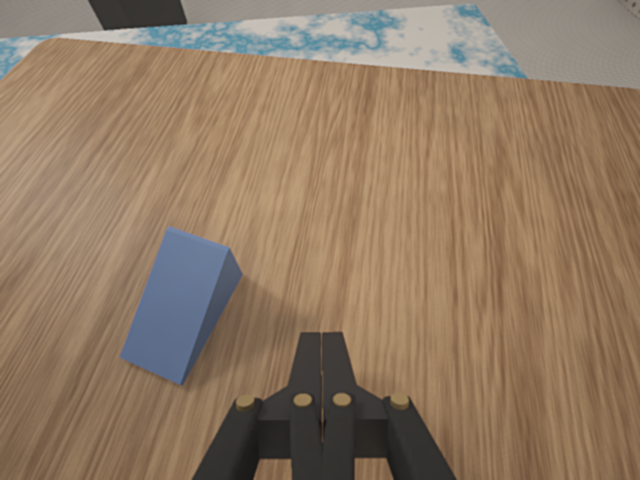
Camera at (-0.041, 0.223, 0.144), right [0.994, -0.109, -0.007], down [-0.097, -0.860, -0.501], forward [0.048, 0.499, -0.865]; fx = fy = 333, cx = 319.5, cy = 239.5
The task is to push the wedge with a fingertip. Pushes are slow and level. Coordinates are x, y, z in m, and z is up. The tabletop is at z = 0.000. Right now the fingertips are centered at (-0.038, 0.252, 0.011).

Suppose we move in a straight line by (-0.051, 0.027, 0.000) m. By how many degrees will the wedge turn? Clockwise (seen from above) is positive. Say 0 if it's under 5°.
0
